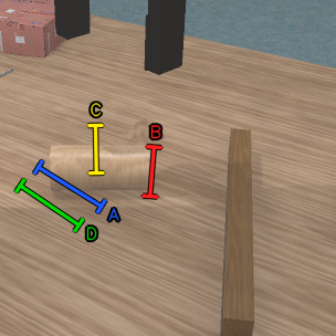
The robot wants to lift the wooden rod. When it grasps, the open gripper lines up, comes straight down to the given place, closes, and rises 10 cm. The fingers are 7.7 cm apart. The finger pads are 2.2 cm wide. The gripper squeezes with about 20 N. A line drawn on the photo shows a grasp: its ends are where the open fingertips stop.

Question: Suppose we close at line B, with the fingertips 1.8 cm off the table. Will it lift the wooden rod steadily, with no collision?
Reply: Yes.
